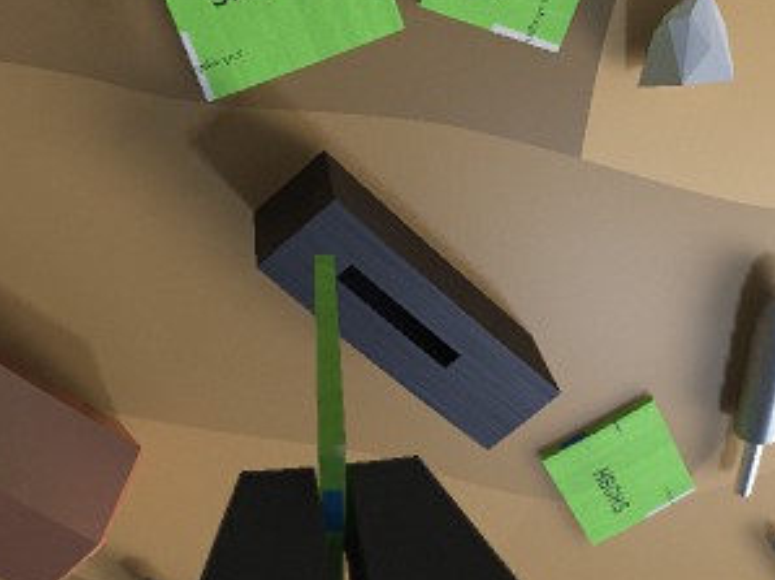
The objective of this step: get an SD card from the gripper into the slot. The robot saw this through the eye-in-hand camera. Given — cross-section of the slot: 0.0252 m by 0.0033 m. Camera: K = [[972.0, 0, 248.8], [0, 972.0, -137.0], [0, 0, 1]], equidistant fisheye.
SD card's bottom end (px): [325, 340]
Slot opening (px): [400, 318]
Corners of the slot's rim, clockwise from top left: [335, 277], [351, 263], [461, 355], [445, 368]
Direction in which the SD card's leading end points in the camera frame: [0.04, -0.16, 0.99]
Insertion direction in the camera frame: [-0.01, -0.10, 0.99]
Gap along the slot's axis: 30 mm
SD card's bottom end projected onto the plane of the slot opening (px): [307, 224]
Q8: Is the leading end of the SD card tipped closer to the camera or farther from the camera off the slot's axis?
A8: Closer
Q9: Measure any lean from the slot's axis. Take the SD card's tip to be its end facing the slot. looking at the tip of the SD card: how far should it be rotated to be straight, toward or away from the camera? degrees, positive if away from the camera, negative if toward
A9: +2°
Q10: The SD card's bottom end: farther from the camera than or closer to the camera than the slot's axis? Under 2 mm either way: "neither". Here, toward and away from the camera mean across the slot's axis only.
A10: Closer
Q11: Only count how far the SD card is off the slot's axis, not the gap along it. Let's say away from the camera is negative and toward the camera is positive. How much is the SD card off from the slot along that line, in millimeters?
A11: +20 mm
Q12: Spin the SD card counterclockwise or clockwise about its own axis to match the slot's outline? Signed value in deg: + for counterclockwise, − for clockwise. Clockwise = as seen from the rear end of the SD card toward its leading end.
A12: 42
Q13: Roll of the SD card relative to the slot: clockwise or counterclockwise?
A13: Clockwise
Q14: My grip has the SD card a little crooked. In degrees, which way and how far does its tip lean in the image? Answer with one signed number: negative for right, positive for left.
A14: -4°
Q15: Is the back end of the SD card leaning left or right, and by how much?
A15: Left, 4°
